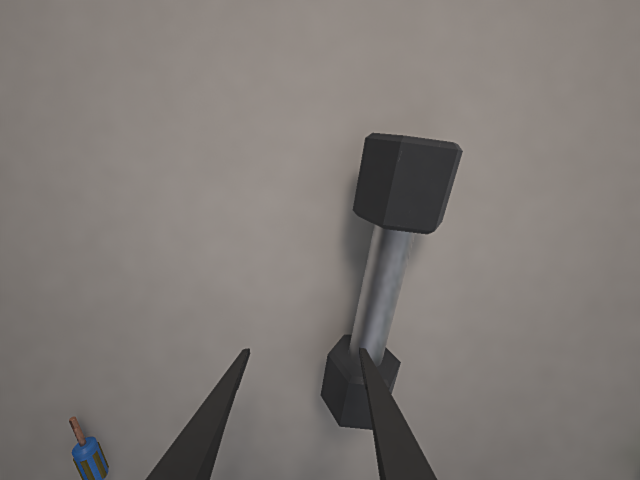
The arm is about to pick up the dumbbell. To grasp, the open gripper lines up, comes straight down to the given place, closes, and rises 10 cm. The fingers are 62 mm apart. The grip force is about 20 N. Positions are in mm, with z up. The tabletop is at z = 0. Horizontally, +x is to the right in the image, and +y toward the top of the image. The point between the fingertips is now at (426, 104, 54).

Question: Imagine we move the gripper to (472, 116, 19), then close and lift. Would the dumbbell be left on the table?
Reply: No.
